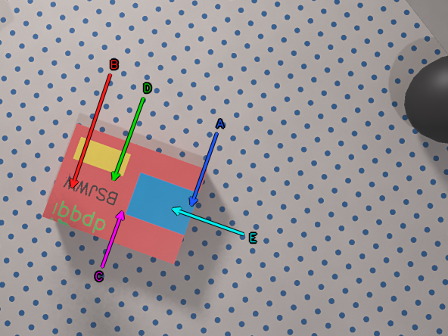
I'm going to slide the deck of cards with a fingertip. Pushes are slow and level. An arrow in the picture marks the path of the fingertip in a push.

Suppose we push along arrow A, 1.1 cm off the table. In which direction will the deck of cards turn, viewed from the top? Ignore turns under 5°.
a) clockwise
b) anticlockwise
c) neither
a

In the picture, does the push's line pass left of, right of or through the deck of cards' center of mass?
Right of it

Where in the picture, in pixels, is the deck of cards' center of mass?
(127, 192)
